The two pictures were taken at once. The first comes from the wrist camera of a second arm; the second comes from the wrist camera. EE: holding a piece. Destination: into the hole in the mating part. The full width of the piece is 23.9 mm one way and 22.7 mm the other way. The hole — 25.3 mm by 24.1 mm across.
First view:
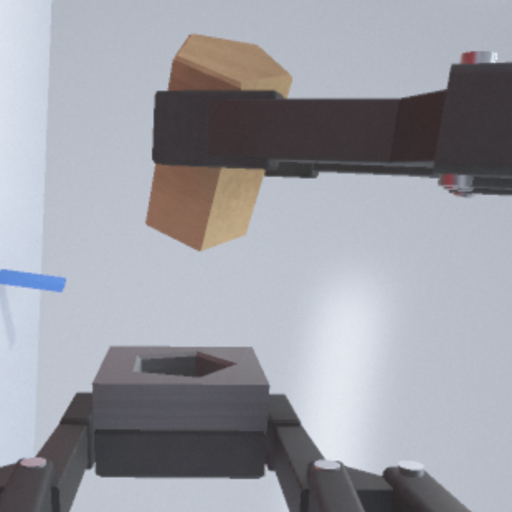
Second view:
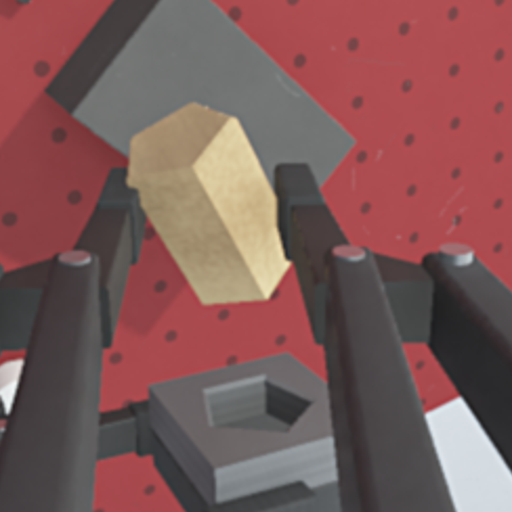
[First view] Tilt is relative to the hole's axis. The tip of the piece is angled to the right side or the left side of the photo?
It is angled to the left side.
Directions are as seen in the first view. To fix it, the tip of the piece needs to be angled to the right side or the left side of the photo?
It needs to be angled to the right side.
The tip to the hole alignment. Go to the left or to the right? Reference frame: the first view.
left
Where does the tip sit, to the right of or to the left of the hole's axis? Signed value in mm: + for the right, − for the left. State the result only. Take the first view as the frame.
2.8
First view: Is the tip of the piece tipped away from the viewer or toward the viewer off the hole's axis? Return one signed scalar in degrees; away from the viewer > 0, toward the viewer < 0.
29.2
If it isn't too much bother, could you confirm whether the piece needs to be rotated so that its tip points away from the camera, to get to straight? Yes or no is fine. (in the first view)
No
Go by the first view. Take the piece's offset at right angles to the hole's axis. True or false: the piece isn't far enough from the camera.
True
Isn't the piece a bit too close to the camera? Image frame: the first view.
Yes
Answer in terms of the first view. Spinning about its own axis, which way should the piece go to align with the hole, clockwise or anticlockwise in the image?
It should go anticlockwise.
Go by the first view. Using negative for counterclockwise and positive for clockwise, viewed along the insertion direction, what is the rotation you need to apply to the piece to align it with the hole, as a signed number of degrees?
-9.4°
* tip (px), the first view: (194, 222)
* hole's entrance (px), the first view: (181, 363)
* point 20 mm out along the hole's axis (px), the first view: (181, 284)
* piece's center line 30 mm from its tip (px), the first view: (223, 92)
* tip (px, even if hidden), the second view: (246, 268)
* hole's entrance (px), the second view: (256, 403)
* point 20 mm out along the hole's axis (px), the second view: (253, 323)
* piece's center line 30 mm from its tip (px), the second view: (189, 165)
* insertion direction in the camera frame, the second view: [0.05, 0.96, 0.28]
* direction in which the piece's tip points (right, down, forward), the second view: [0.41, 0.71, 0.57]
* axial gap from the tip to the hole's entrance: 34.8 mm
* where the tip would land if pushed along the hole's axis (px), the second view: (251, 411)
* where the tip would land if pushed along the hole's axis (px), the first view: (192, 366)
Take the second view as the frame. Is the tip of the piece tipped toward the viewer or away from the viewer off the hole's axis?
away
